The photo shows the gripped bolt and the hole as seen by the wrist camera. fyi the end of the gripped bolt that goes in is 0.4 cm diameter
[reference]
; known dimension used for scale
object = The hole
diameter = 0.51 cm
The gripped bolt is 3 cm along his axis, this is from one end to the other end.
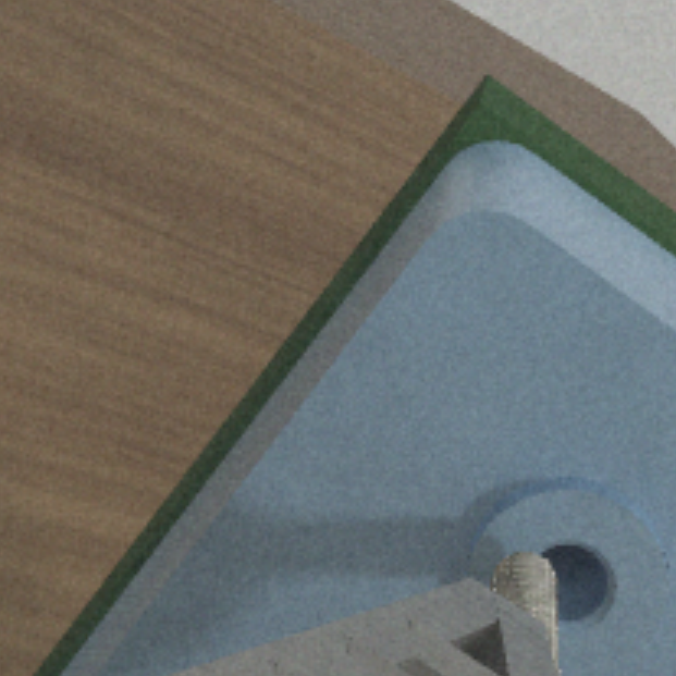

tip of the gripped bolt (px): (523, 581)
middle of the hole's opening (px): (567, 586)
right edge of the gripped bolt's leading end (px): (557, 581)
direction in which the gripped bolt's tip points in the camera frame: [-0.01, -0.12, 0.99]
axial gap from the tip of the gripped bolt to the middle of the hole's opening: 3.2 mm
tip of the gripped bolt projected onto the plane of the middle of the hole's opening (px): (524, 558)

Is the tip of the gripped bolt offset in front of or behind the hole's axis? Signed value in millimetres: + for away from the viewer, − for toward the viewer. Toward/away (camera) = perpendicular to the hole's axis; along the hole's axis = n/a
-1.8

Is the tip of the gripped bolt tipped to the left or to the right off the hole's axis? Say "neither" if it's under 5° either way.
neither
